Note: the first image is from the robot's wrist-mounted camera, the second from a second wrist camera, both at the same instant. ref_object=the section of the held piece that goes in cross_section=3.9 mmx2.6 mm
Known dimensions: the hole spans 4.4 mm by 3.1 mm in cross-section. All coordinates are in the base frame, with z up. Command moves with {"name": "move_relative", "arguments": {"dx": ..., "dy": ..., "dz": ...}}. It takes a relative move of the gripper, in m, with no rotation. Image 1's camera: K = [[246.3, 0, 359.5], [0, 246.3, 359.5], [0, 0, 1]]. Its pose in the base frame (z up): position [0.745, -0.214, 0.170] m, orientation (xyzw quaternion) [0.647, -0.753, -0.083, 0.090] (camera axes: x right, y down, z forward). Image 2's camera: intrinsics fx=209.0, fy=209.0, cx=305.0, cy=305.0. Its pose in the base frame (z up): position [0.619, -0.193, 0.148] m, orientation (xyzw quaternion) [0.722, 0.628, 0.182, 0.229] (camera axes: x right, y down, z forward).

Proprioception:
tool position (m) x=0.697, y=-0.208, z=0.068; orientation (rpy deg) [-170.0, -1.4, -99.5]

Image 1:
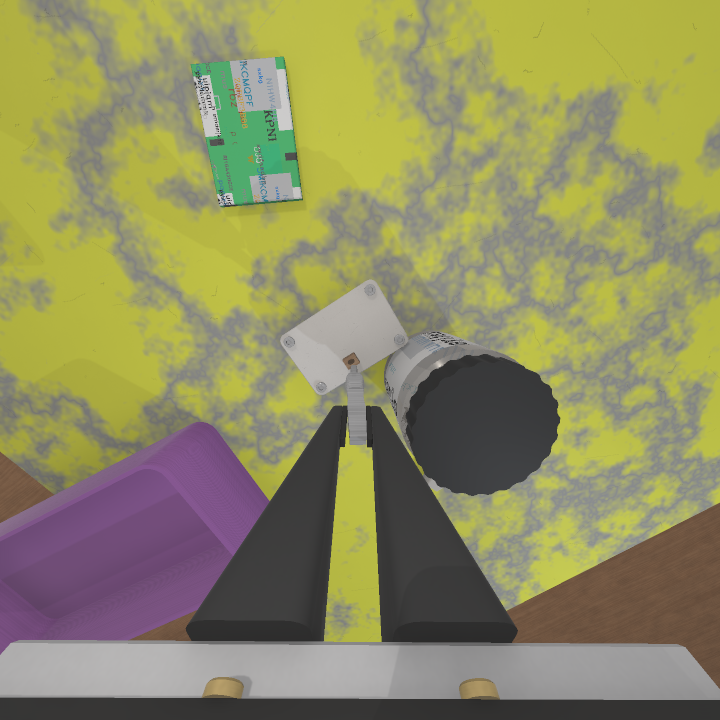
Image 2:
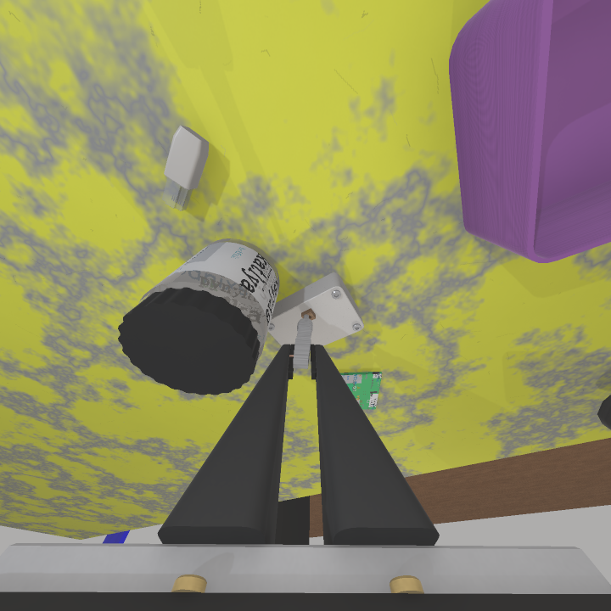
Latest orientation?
[-170.0, -1.4, -99.5]
